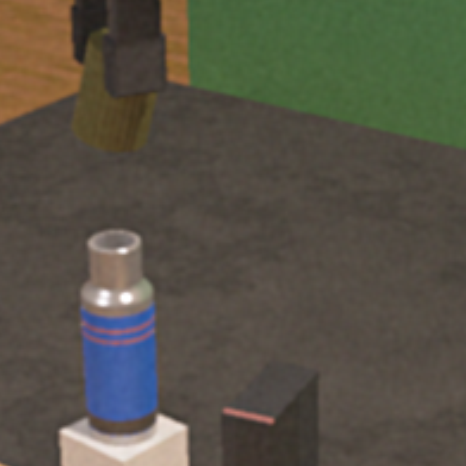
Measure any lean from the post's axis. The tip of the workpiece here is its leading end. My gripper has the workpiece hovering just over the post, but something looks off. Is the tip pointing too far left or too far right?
Too far left.
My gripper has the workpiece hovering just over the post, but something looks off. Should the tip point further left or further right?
Further right.
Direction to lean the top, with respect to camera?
Away from the camera.
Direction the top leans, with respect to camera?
Toward the camera.
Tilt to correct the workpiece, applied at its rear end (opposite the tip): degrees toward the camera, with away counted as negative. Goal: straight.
-8°
